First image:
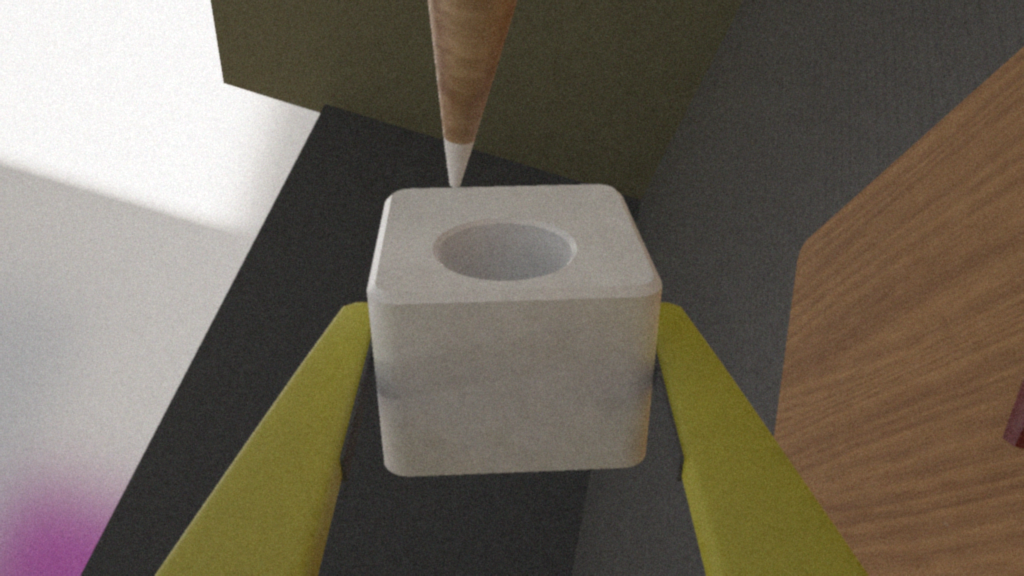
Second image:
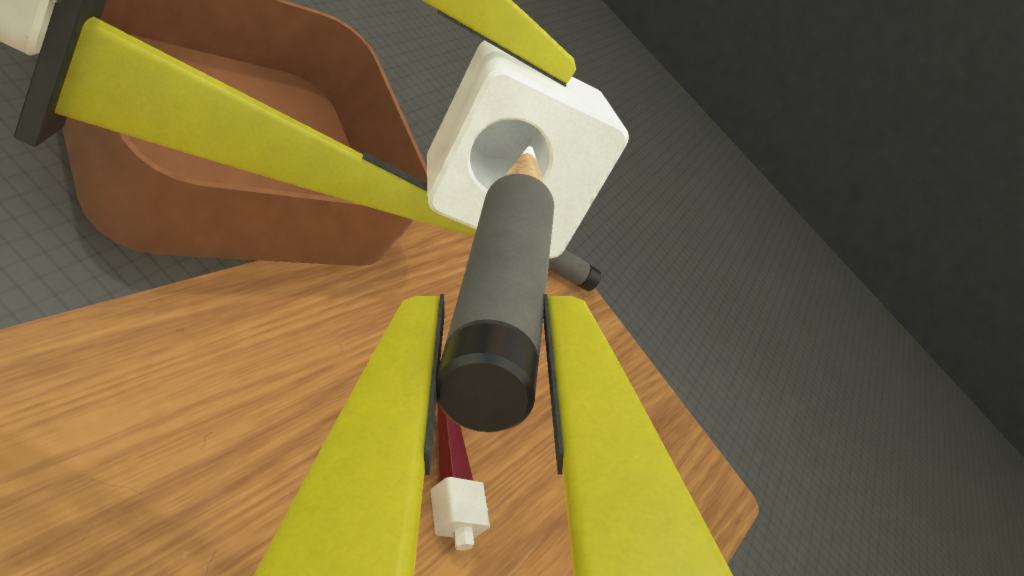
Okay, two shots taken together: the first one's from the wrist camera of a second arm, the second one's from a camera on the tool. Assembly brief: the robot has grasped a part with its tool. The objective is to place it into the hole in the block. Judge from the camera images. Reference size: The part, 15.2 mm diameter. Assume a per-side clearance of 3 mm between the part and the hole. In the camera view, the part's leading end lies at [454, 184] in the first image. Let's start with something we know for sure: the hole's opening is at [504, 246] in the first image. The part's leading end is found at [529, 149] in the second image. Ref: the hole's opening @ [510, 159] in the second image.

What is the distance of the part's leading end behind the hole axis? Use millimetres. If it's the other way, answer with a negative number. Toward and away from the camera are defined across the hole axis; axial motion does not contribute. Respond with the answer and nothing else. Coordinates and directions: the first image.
0.4
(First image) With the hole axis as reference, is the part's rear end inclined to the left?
No
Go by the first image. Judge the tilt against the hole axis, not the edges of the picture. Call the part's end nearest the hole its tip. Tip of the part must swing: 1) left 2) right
2
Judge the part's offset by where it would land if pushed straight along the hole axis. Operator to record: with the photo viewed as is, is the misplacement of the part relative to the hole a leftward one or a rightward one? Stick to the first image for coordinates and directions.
Leftward
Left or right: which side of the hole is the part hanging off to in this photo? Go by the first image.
left
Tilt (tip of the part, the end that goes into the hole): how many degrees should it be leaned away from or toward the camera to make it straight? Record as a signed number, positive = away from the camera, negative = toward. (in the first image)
-9°
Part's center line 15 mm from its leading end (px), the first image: [463, 92]
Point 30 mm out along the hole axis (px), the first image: [503, 54]
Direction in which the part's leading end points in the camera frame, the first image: [-0.12, 0.79, 0.60]
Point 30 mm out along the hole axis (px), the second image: [523, 205]
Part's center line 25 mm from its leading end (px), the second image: [521, 191]
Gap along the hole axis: 10.5 mm
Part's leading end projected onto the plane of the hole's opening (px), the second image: [525, 135]
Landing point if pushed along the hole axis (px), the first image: [457, 246]
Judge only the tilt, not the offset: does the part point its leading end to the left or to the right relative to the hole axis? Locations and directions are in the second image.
Right
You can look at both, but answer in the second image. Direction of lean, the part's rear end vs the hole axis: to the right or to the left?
Left
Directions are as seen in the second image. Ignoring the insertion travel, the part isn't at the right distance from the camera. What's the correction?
Move it farther from the camera.
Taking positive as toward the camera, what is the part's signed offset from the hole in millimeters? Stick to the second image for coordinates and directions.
+5.1 mm
